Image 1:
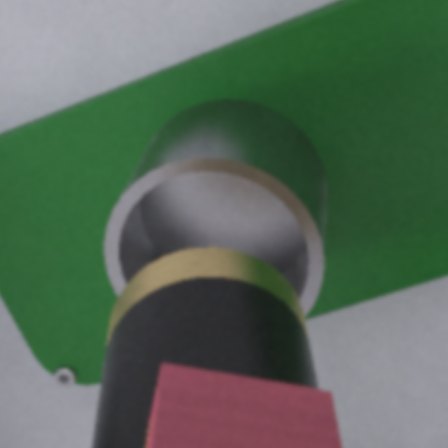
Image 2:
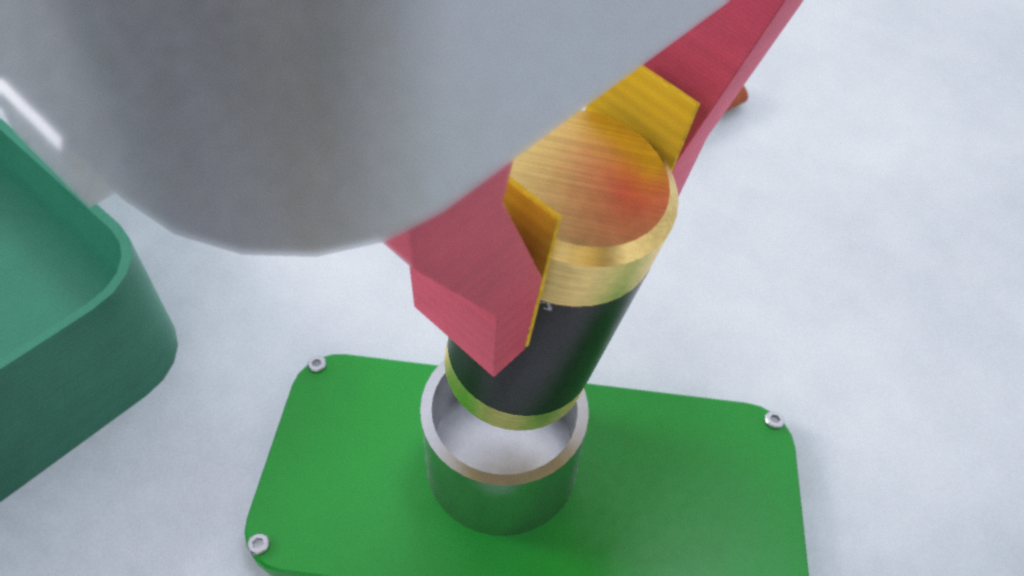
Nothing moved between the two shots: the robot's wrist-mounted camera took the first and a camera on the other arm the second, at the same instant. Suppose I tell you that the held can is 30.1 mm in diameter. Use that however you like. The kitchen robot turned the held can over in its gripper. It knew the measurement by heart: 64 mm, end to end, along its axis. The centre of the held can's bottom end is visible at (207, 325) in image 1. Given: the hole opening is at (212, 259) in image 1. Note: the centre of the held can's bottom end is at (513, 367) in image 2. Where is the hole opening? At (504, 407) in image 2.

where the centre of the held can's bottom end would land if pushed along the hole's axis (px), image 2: (511, 411)
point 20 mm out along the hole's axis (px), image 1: (194, 326)
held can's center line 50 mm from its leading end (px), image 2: (563, 231)
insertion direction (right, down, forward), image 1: [0.11, -0.30, 0.95]

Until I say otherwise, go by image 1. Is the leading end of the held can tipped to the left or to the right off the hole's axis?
left

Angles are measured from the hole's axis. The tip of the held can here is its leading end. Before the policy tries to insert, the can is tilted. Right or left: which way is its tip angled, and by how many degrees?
Left, 9.6 degrees
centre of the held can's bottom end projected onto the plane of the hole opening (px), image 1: (223, 262)
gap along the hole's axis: 19 mm
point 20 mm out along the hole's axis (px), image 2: (507, 359)
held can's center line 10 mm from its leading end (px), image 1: (208, 367)
